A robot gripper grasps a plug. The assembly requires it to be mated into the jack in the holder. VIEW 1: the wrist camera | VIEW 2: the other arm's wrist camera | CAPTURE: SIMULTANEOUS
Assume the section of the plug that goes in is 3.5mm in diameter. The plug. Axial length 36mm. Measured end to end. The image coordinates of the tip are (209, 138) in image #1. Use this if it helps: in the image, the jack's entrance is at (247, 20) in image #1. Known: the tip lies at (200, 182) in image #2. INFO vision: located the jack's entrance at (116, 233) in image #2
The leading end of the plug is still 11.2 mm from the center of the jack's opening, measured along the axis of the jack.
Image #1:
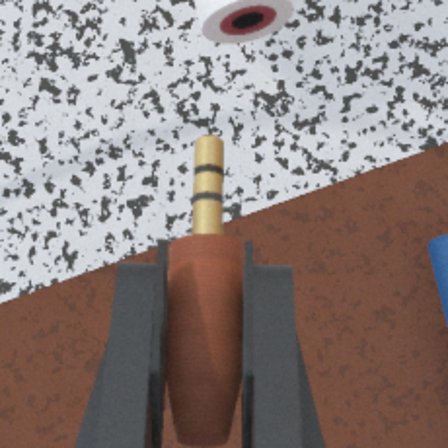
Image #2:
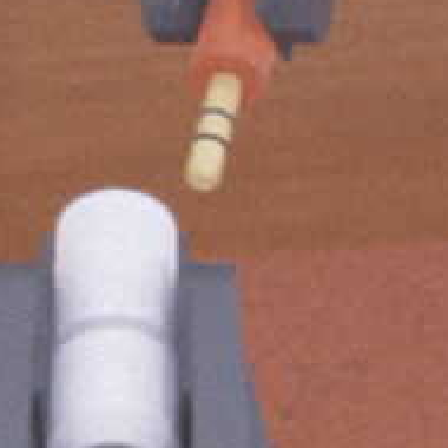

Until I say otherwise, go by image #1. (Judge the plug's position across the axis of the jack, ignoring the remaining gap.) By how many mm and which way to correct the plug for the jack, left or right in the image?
8.0 mm right

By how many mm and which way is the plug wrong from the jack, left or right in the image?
8.0 mm left

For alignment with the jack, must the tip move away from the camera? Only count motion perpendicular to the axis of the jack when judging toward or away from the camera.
No

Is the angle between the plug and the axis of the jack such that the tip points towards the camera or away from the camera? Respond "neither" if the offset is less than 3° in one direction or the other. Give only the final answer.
Away

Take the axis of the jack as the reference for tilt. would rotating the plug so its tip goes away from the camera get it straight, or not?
no

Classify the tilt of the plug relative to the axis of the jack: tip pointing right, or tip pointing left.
Right
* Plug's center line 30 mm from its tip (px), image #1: (203, 386)
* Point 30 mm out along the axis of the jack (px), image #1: (313, 257)
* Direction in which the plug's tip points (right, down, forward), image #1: [0.02, -0.87, 0.49]
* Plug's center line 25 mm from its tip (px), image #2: (245, 8)
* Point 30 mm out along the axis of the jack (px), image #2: (119, 33)
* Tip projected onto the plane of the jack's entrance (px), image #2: (204, 263)
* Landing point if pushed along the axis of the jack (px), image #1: (188, 55)

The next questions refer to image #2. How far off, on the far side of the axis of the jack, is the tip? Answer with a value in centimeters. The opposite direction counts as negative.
0.44
